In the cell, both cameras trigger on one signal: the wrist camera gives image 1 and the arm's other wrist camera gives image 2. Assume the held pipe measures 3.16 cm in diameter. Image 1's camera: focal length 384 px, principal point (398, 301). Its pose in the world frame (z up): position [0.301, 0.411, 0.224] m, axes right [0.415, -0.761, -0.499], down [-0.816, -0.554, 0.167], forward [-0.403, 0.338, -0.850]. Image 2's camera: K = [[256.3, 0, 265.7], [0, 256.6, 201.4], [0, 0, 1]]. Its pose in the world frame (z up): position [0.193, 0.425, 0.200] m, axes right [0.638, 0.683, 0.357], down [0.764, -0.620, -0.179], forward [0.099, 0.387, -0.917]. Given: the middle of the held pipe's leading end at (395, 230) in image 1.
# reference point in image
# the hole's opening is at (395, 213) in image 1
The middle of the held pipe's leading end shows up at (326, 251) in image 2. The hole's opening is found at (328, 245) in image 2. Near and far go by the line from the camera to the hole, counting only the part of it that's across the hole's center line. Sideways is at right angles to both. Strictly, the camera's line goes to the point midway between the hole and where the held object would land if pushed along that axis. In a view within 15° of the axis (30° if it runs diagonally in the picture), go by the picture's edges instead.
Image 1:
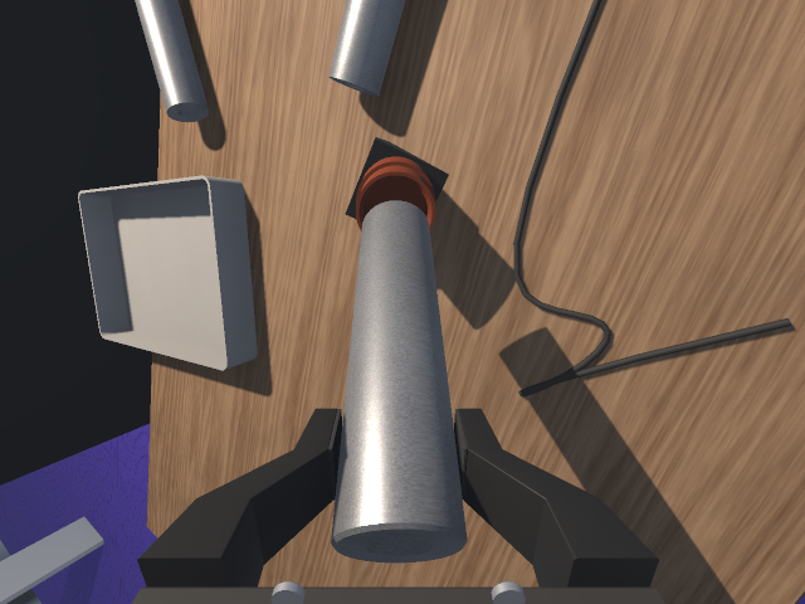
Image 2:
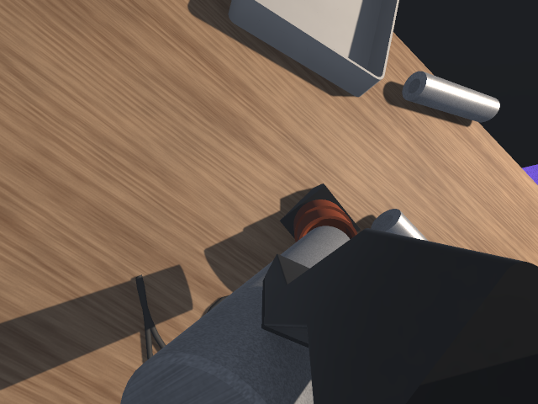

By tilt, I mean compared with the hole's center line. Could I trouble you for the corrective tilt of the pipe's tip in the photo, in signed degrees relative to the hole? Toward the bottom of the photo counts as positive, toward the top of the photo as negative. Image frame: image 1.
+18°
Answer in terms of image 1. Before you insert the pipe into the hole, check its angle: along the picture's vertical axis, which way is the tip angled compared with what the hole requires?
Up
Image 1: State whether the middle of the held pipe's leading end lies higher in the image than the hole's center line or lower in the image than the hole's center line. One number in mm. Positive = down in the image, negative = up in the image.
+4
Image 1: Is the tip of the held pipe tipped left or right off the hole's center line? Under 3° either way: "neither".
neither
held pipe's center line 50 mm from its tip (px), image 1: (396, 306)
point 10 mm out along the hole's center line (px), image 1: (395, 218)
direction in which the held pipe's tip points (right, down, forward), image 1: [-0.01, -0.70, 0.71]
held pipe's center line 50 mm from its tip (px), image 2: (310, 279)
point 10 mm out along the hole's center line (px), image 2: (331, 250)
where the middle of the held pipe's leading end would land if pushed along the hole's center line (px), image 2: (323, 242)
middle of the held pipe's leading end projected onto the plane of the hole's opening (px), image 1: (395, 221)
